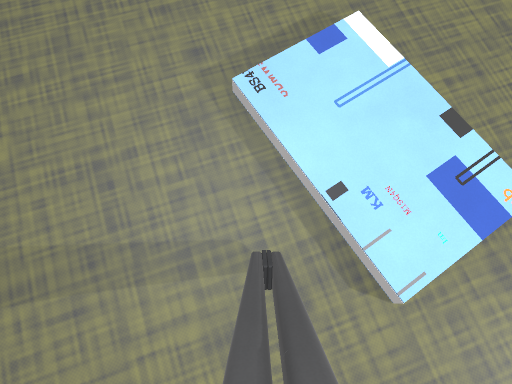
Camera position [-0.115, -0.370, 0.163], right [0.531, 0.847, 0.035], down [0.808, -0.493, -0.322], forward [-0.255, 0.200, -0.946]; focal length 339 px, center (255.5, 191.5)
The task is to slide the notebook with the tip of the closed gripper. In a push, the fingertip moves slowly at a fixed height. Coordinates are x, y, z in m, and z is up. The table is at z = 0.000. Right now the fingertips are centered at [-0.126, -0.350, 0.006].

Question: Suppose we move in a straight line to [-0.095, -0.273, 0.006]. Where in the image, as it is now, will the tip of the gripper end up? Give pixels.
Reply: [435, 230]

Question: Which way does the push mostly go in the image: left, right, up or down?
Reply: right

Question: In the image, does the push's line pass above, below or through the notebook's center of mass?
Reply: Below it

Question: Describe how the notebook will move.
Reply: It slides, and turns counterclockwise by about 25° (seen from above).

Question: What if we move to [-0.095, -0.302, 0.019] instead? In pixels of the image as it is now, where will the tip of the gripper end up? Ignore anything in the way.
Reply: [403, 259]

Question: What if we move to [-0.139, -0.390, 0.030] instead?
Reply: [164, 280]

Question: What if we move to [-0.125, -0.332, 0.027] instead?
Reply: [307, 233]
